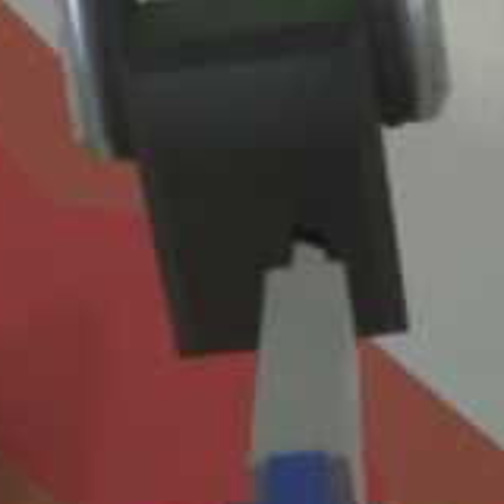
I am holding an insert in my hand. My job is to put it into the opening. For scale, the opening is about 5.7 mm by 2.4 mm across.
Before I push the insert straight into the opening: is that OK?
Yes. It's lined up and straight, so slide it straight in.
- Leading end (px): (313, 272)
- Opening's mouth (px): (312, 259)
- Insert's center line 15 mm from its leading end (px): (311, 385)
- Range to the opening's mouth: 8.9 cm
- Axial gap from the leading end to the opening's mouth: 2.0 mm
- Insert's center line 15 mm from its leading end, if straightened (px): (311, 385)
